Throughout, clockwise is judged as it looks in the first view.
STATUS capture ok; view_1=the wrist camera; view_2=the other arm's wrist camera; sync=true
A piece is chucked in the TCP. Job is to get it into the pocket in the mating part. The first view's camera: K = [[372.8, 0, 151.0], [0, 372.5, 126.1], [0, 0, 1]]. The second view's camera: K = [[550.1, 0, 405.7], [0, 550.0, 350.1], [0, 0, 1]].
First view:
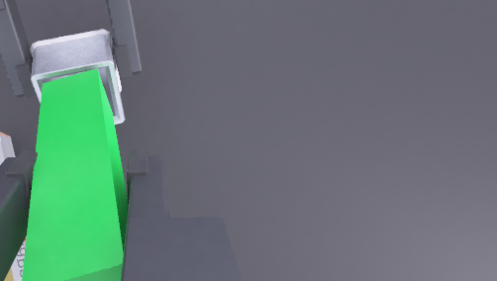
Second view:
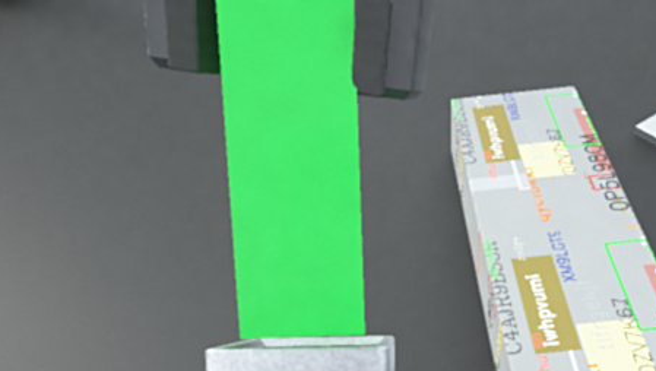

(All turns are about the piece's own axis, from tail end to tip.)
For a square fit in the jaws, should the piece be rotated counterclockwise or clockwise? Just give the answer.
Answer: clockwise

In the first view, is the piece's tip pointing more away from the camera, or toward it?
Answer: away

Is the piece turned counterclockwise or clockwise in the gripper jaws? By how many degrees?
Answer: counterclockwise, 11°
